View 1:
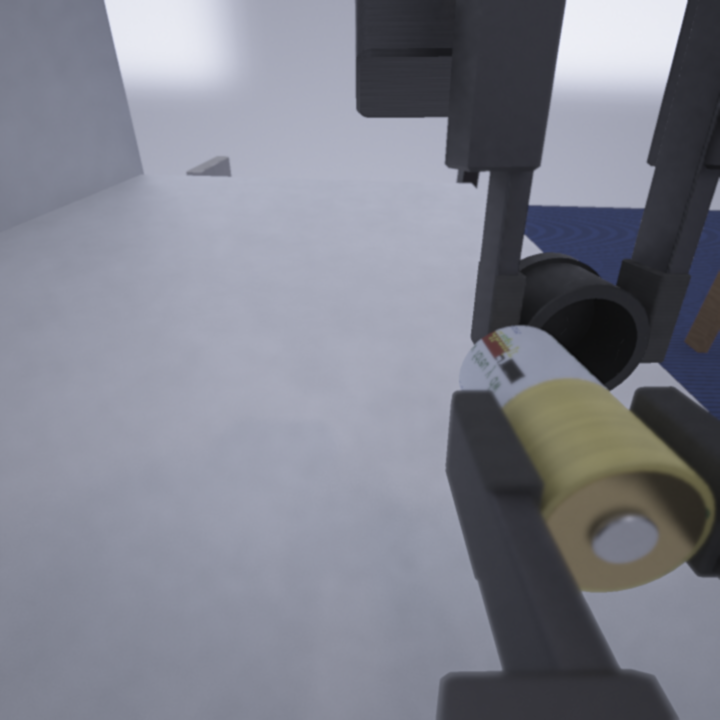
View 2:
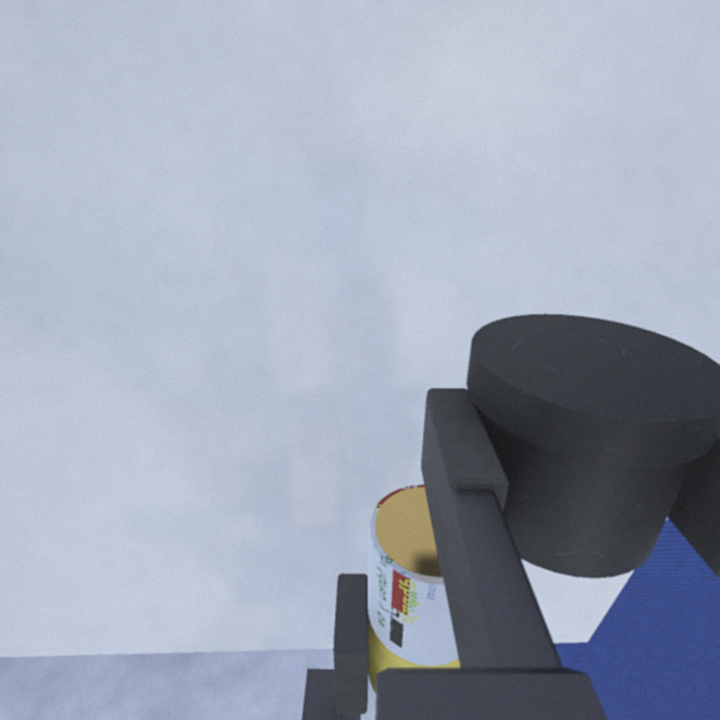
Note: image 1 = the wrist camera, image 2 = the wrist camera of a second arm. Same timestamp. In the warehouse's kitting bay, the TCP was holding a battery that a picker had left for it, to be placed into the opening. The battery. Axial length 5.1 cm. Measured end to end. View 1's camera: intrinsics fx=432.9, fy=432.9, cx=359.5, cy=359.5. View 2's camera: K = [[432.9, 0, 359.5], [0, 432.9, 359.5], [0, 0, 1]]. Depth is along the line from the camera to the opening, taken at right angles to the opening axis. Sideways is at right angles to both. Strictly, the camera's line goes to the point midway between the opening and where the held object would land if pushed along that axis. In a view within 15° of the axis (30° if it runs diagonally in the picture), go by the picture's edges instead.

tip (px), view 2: (431, 526)
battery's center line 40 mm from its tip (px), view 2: (419, 642)
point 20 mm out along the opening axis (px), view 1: (625, 384)
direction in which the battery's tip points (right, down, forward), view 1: [-0.01, -0.43, 0.90]
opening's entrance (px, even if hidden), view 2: (551, 500)
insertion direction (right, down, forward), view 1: [-0.01, -0.43, 0.90]
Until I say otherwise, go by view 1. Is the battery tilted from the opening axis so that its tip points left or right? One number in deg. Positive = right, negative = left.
0
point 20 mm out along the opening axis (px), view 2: (532, 569)
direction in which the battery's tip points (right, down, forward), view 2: [0.00, -0.89, -0.45]
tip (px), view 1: (511, 374)
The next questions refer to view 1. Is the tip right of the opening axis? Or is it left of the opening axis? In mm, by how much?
left, 18 mm
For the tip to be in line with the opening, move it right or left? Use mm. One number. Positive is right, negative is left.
18
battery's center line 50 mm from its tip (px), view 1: (621, 534)
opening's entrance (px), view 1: (583, 347)
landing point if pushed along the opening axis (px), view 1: (499, 357)
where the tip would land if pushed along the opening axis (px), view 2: (434, 491)
